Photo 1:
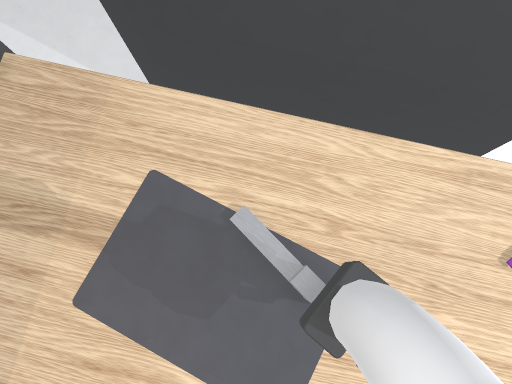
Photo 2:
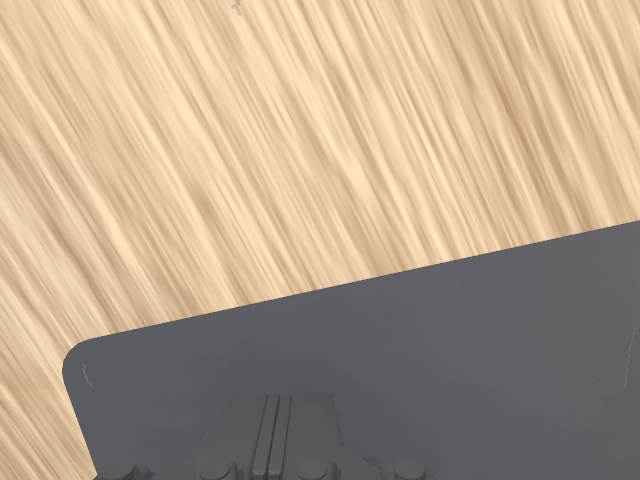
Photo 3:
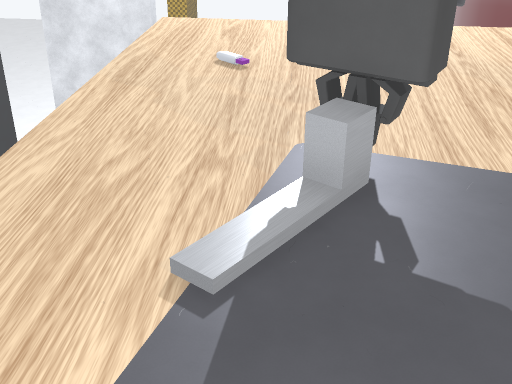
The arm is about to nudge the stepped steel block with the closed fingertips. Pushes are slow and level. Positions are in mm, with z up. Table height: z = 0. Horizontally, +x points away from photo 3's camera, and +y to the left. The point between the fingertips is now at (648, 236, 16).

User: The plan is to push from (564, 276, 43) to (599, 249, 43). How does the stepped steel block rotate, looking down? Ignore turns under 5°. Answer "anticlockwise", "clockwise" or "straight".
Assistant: anticlockwise
